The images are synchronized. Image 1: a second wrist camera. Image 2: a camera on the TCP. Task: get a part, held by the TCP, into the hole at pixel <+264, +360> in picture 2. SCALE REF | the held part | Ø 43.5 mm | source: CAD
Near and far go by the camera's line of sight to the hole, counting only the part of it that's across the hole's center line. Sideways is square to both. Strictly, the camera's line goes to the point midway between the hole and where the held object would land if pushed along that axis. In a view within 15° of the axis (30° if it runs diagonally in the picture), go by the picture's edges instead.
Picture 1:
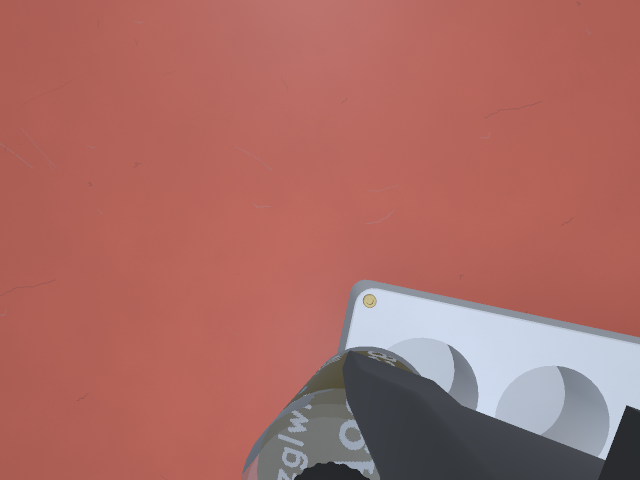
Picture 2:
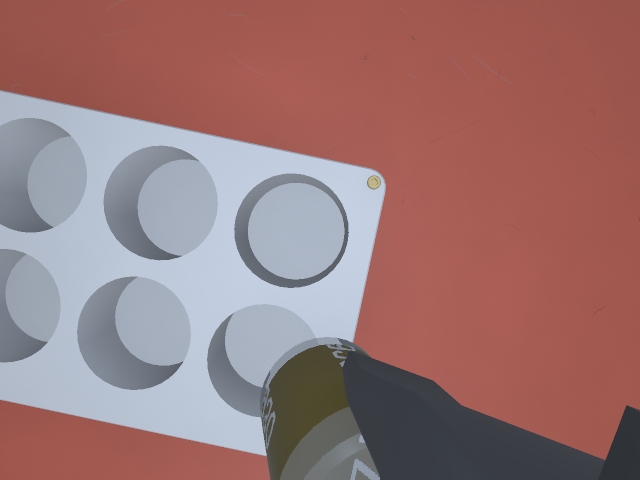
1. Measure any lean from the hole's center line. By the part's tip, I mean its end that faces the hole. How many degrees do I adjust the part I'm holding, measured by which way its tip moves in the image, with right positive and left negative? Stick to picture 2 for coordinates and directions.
13°

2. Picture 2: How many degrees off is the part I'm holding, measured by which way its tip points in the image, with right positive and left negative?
-13°

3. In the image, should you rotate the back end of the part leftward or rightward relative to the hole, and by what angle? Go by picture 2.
Leftward, 13°

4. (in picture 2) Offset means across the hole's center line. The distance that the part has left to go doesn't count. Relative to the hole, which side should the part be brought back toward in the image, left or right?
Left
